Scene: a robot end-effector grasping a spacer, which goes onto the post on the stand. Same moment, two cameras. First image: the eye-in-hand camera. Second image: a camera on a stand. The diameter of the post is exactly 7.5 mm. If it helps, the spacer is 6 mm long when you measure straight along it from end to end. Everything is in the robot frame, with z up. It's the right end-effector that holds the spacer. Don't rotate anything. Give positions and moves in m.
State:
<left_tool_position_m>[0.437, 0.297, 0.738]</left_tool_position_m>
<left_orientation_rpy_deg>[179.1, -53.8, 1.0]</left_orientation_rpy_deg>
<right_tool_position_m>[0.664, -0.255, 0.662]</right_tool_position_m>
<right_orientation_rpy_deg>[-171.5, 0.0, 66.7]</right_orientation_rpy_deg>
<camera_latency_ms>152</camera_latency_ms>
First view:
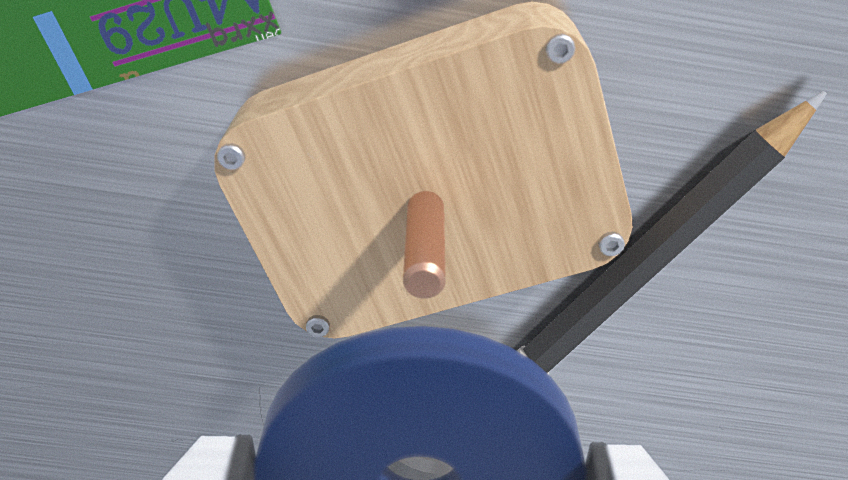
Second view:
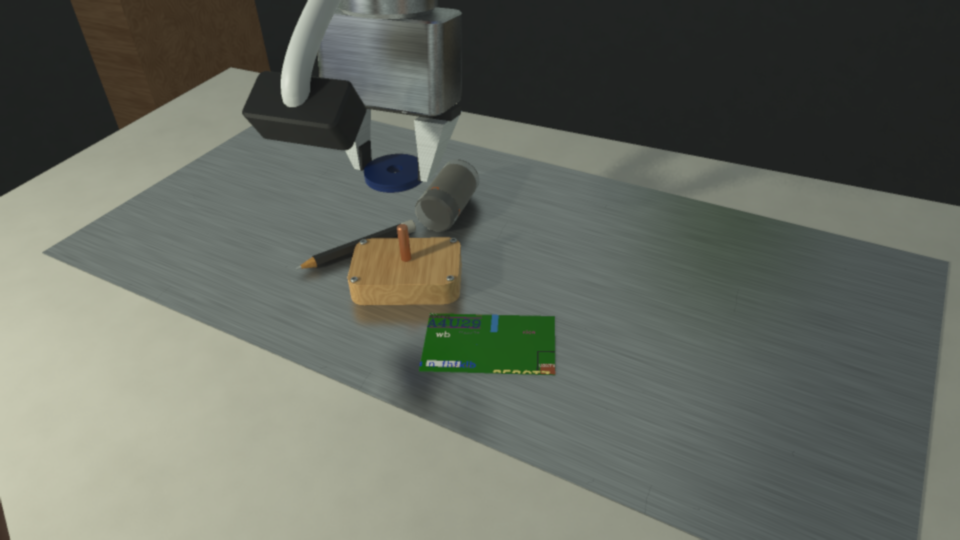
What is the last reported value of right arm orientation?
[-171.5, 0.0, 66.7]
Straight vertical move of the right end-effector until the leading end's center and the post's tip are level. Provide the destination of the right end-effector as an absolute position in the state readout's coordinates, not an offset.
[0.664, -0.255, 0.622]
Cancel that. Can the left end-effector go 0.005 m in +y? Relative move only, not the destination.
[0.000, 0.005, 0.000]
